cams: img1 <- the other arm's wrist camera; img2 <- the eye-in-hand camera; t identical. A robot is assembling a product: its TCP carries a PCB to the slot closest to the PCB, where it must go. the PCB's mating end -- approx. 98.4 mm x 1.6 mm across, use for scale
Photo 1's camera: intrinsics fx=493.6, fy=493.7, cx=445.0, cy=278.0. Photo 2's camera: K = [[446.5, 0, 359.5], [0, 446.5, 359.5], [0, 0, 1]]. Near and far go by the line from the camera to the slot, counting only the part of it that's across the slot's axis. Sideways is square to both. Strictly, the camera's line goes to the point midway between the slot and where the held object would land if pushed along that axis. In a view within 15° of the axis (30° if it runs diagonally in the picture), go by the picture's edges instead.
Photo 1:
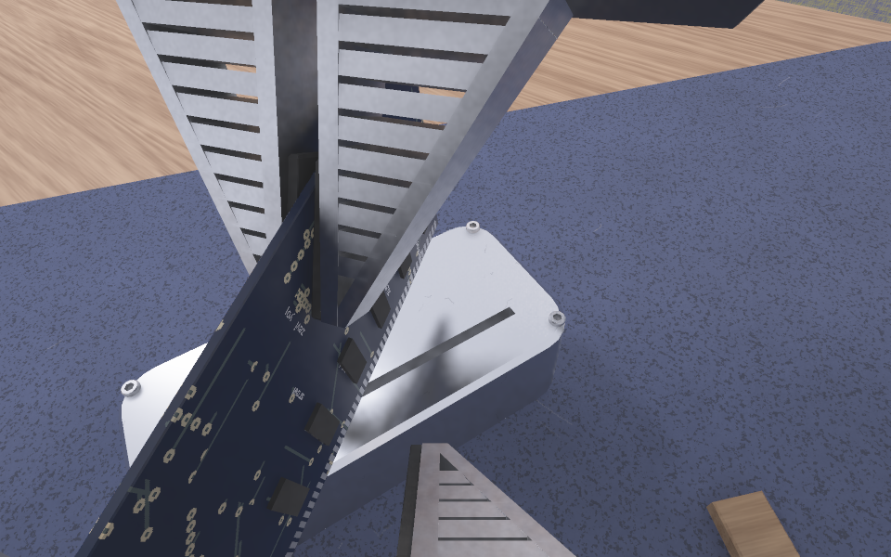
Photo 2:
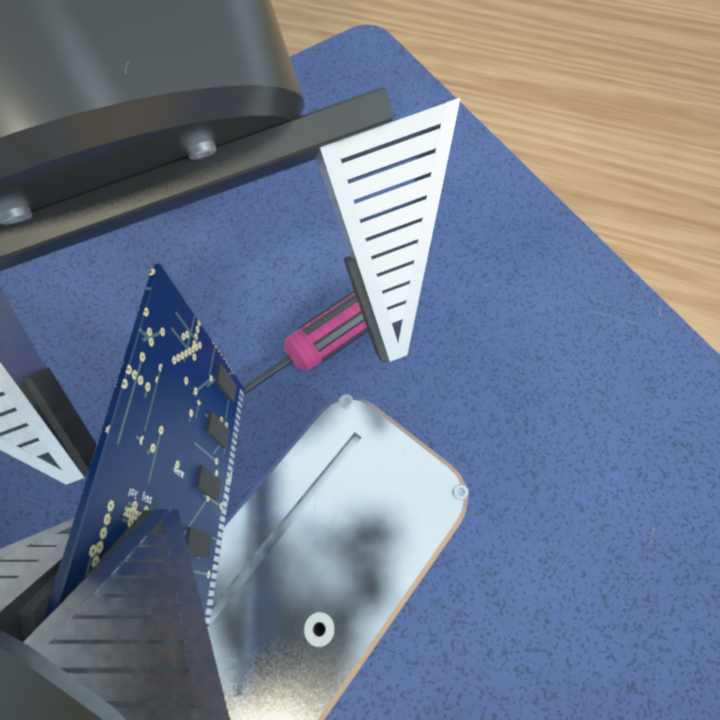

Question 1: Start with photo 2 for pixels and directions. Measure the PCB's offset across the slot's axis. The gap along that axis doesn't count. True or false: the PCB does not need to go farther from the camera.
True
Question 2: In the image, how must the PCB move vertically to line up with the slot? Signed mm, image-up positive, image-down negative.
-5 mm
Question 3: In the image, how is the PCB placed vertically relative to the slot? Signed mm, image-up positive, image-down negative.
+5 mm
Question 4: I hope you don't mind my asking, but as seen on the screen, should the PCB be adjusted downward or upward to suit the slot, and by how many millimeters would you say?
Downward, 5 mm
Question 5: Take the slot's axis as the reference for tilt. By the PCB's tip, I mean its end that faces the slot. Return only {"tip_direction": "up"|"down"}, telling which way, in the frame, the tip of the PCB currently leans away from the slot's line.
{"tip_direction": "down"}
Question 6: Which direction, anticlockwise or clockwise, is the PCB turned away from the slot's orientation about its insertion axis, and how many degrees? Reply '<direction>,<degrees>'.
anticlockwise,39
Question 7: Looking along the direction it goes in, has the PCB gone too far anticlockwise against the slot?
Yes
